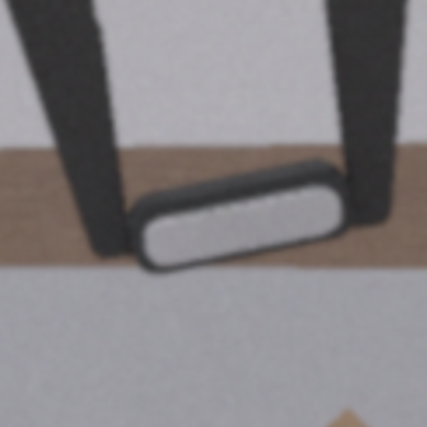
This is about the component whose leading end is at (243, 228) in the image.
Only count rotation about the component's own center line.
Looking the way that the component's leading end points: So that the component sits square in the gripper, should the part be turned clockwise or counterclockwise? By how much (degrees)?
counterclockwise, 5°
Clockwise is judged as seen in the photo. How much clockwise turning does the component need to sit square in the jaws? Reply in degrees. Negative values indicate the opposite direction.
+5
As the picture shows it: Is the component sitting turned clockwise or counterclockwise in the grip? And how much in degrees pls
counterclockwise, 5°
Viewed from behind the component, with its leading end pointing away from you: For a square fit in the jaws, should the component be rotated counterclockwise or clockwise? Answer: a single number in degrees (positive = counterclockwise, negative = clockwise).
+5
